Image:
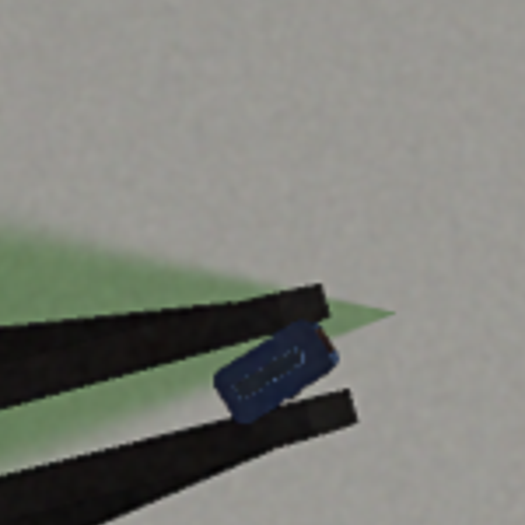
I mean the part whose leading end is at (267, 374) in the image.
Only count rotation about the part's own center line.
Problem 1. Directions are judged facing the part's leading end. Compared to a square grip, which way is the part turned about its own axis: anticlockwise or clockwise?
anticlockwise

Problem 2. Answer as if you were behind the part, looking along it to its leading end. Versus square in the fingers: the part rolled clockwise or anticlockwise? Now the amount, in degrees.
clockwise, 16.8 deg

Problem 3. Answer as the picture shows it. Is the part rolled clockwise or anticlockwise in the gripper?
anticlockwise

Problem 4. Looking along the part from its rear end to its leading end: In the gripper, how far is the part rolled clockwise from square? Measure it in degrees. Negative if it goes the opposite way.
16.8
